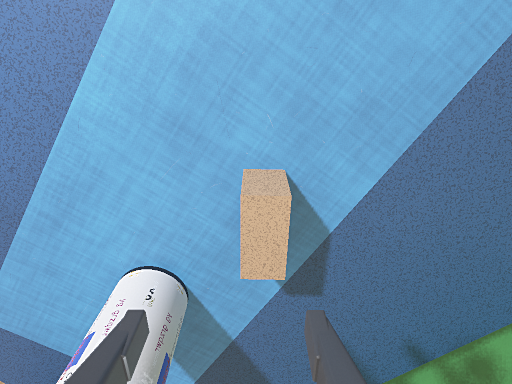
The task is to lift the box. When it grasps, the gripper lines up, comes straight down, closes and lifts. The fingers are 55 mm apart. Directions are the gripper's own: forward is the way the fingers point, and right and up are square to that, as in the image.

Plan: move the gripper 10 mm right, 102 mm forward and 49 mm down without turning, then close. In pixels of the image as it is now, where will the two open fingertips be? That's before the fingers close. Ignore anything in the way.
(216, 258) and (292, 259)

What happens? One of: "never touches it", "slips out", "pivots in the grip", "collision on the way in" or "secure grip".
secure grip

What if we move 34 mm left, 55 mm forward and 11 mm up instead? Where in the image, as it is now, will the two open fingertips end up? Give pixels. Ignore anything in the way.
(113, 218) and (223, 218)
